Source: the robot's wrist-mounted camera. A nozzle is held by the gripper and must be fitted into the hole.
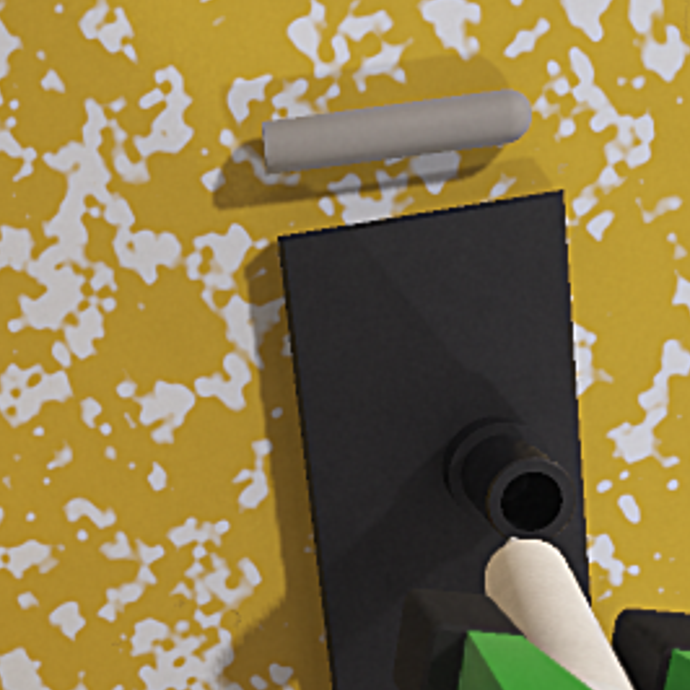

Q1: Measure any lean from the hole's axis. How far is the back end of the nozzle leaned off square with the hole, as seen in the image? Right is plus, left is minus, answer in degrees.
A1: -6°
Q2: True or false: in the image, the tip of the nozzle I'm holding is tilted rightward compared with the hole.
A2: True
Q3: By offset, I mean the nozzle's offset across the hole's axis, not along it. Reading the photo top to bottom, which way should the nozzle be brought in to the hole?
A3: Toward the top
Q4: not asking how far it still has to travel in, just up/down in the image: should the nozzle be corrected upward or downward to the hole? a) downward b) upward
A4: b
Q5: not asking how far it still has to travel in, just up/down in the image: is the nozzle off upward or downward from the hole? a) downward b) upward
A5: a
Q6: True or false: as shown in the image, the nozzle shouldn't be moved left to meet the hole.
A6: True
